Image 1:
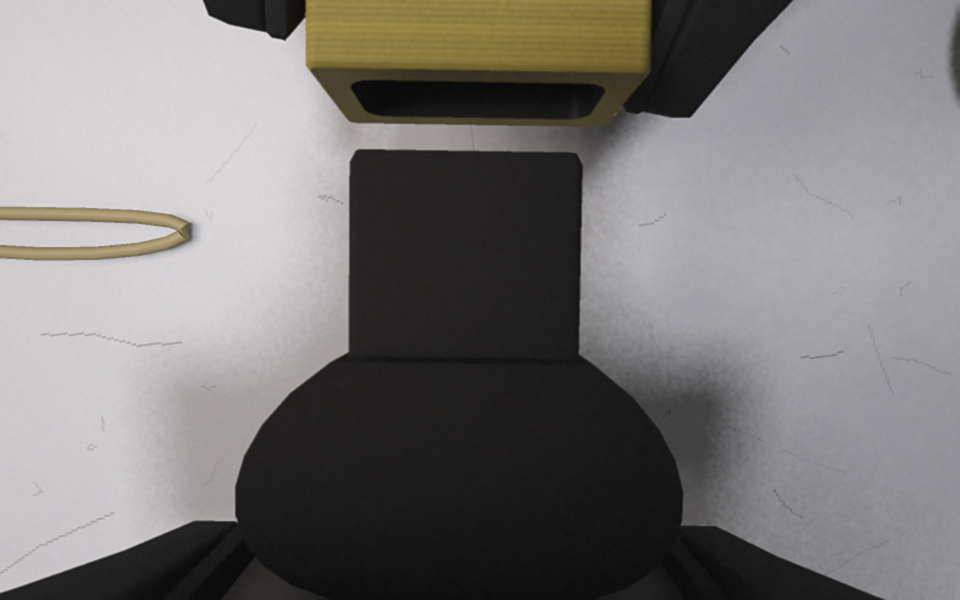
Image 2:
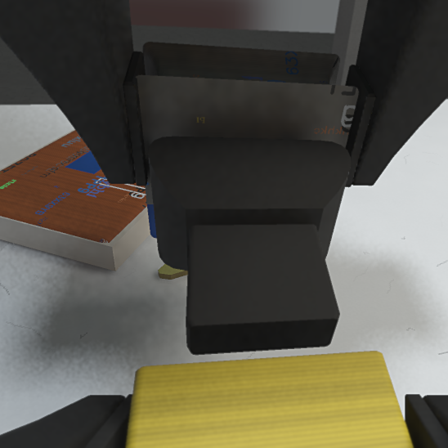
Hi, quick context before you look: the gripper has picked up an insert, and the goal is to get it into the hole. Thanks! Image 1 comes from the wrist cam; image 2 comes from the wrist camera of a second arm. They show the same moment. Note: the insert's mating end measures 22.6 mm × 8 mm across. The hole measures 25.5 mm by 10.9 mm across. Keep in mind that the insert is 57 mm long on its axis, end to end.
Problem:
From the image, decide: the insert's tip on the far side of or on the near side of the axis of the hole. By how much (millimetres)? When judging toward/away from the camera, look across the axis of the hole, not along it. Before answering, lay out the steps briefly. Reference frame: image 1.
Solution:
Image 1: leading end at (467, 159), hole at (477, 101)
Image 2: leading end at (264, 336), hole at (260, 388)
Let g be the gap along the axis, d the offset away from image 1's camera, and s the offset to the right in image 1
s ≈ -1.0 mm
In image 1 it looks 5.6 mm out along the axis: 0.94 g + 0.33 d = 5.6
In image 2 it looks 6.9 mm out along the axis: 0.91 g - 0.42 d + 0.05 s = 6.9
Solving: g = 6.7 mm, d = -2.1 mm
Answer: Near side, 2.1 mm
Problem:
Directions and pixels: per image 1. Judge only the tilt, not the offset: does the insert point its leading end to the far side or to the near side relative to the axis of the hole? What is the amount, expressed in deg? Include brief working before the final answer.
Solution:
Leading end at (467, 159)
30 mm back along its center line: (463, 449)
If it were straight, that would be at (463, 450)
The difference has a component of 1.1 px to the far side
At about 2.95 px/mm, that's 1.1 / 2.95 = 0.4 mm
Its tail end leans asin(0.4 / 30) = 1° that way, so its leading end points to the near side
Answer: Near side, 1°
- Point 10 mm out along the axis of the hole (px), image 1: (476, 196)
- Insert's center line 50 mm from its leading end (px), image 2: (242, 147)
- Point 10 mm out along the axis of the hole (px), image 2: (254, 325)
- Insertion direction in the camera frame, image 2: [0.14, 0.66, -0.74]
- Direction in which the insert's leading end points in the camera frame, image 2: [0.14, 0.65, -0.74]
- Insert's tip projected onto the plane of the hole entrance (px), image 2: (269, 380)
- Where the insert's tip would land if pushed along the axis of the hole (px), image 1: (467, 94)
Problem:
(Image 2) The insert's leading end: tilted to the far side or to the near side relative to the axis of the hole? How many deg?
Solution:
Near side, 1°
